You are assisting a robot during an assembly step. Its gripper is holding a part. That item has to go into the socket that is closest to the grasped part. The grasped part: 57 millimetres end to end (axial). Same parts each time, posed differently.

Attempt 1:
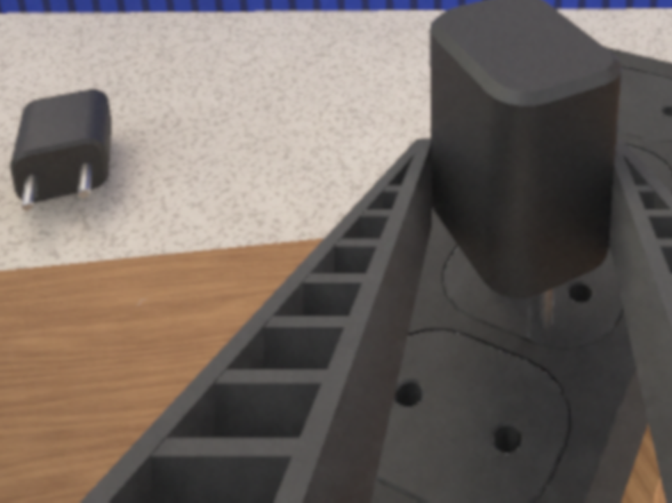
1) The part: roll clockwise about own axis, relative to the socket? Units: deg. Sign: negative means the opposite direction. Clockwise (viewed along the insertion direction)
34
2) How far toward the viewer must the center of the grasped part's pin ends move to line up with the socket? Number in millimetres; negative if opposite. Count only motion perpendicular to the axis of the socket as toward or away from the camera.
-9.9
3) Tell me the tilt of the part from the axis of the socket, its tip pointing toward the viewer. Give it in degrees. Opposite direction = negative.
1
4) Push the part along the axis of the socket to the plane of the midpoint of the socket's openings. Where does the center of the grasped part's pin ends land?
[513, 315]

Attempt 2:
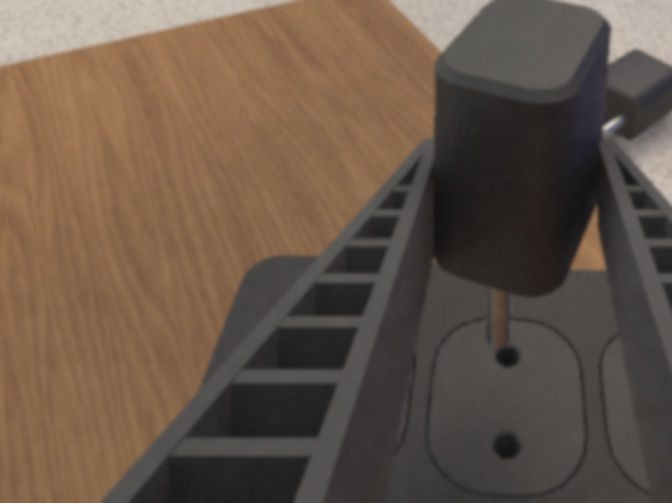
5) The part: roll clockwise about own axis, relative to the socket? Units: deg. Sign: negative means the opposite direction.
20
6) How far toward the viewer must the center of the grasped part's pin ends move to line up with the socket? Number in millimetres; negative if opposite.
4.3
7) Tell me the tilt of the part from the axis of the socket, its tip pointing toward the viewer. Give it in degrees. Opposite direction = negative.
2
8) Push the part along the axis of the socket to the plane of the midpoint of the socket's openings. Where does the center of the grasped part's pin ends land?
[509, 378]
